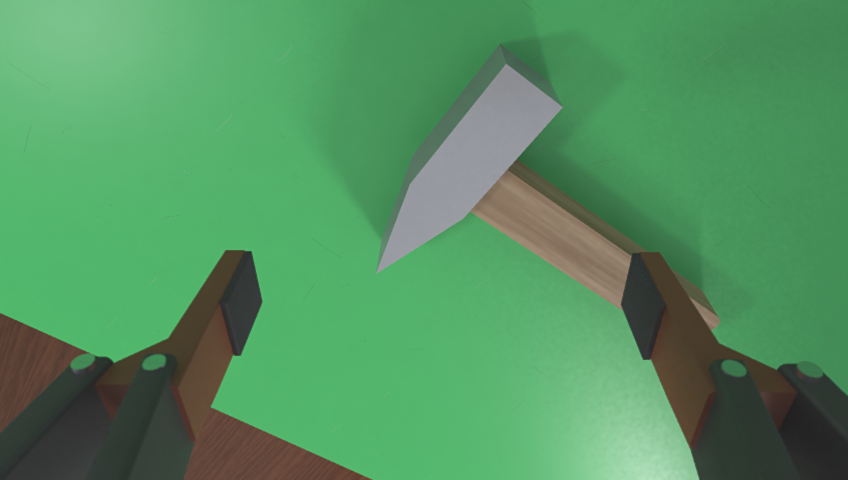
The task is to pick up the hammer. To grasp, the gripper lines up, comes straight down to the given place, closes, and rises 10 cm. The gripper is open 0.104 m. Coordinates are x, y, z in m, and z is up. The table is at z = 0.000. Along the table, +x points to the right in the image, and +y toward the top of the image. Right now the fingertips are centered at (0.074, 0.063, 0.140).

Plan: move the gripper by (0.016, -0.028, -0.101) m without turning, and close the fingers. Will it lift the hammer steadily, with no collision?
No.

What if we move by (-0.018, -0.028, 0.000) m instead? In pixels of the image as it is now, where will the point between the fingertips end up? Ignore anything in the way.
(381, 349)

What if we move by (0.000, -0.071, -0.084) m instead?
(438, 289)

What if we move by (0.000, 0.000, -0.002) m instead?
(440, 273)

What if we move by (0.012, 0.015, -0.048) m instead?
(475, 156)

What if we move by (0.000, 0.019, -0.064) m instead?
(441, 127)

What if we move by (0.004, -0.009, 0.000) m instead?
(452, 303)

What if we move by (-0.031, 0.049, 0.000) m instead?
(314, 109)

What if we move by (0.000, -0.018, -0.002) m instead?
(439, 322)
